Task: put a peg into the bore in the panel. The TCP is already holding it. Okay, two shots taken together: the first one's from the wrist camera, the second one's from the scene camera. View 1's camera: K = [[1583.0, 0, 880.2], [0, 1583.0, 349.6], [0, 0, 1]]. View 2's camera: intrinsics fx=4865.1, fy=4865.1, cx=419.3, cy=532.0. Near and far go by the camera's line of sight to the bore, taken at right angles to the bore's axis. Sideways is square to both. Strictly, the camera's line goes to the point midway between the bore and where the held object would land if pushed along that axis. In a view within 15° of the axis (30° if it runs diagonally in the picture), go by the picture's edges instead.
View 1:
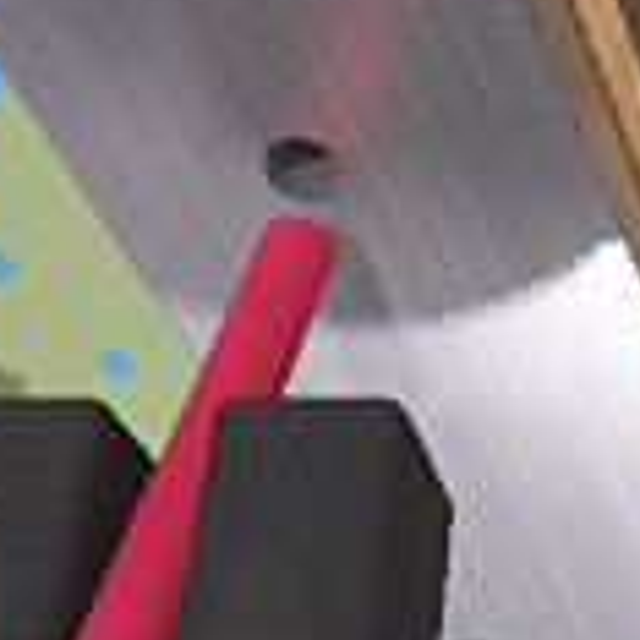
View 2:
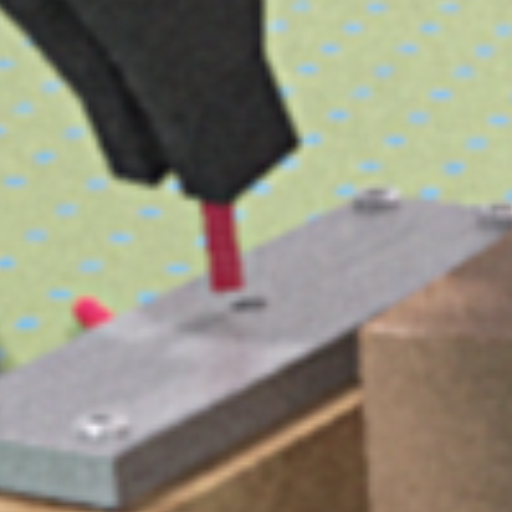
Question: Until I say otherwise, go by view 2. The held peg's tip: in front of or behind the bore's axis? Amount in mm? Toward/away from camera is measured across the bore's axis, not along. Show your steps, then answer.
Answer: View 2: leading end at (227, 287), bore at (248, 305)
View 1: leading end at (300, 245), bore at (303, 170)
Let g be the gap along the axis, d the offset away from view 2's camera, and s the offset to the right in view 2
s ≈ -2.6 mm
In view 2 it looks 2.4 mm out along the axis: 0.95 g + 0.31 d = 2.4
In view 1 it looks 1.4 mm across the axis (right is positive): -0.97 d + 0.23 s = 1.4
Solving: g = 3.2 mm, d = -2.1 mm
So: 2.1 mm in front

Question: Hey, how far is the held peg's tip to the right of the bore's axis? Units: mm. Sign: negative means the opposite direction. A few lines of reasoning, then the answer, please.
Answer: Leading end at (227, 287), bore at (248, 305)
Gap along the axis ≈ 3.2 mm
Pushed straight in, it lands at (229, 311)
Its miss has a component of 19.7 px to the left
Scale that way ≈ 7.63 px/mm
Offset = 19.7 / 7.63 = 2.6 mm
So: -2.6

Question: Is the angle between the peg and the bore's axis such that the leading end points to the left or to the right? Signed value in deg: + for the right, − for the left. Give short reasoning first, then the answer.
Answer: Leading end at (227, 287)
10 mm back along its center line: (218, 214)
If it were straight, that would be at (222, 214)
The difference has a component of 4.0 px to the left
At about 7.7 px/mm, that's 4.0 / 7.7 = 0.5 mm
Its tail end leans asin(0.5 / 10) = 3° that way, so its leading end points to the right
So: 3
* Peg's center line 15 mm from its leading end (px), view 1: (225, 422)
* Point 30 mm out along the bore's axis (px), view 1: (158, 541)
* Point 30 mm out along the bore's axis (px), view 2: (232, 84)
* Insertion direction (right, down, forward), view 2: [0.06, 0.93, 0.35]
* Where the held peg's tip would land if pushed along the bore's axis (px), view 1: (311, 213)

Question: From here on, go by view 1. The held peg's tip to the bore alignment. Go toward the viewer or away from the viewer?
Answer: Toward

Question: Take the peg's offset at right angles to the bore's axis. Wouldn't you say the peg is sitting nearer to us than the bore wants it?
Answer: No

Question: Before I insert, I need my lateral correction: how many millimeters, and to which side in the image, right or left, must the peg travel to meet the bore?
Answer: 1.3 mm, left

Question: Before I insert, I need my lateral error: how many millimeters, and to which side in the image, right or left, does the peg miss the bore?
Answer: 1.3 mm, right
